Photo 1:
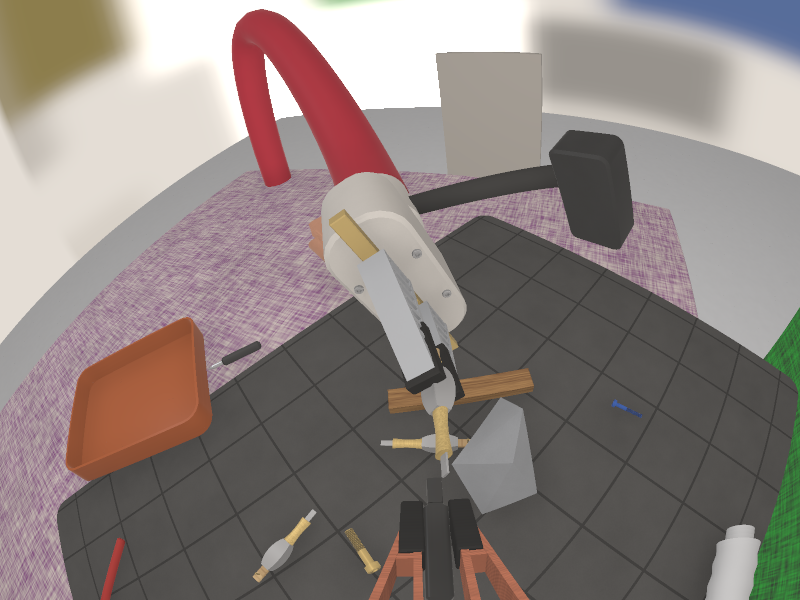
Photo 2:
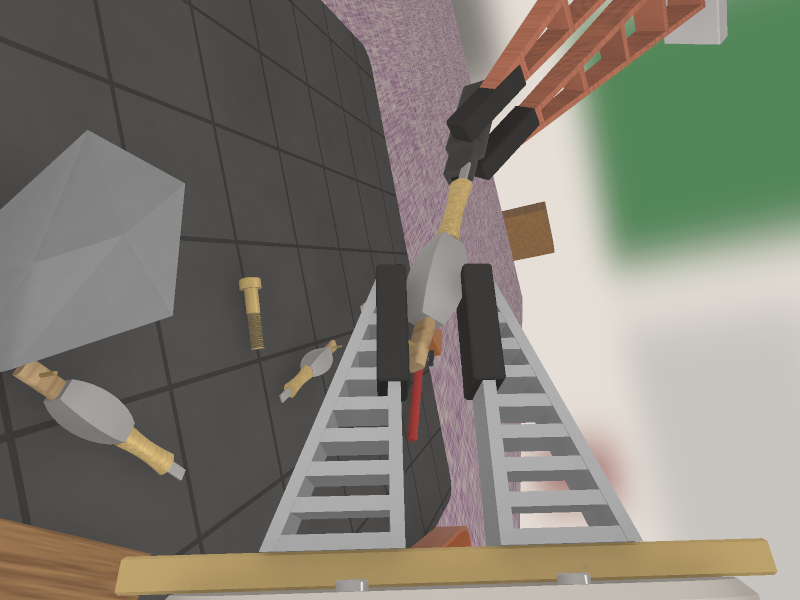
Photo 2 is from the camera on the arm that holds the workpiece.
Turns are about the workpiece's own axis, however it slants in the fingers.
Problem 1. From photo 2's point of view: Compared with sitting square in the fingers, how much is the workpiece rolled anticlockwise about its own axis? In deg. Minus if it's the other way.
-32

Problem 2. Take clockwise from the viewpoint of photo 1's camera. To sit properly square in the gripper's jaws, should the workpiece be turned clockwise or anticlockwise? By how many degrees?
clockwise, 32 deg
